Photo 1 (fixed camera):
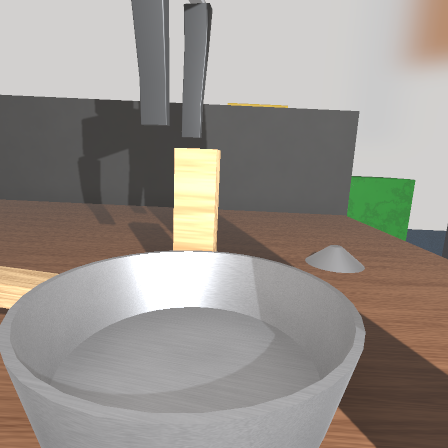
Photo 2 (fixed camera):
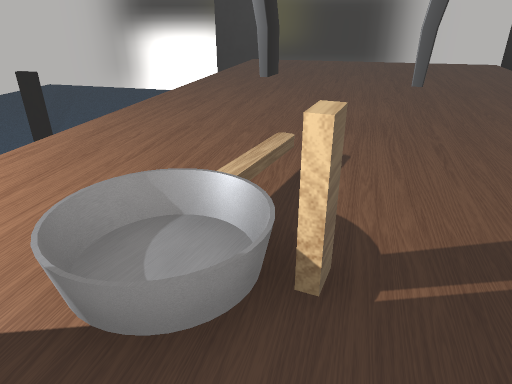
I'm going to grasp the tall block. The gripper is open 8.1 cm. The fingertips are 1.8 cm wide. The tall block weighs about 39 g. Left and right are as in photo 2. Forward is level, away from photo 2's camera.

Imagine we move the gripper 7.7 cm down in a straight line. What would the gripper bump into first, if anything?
Nothing
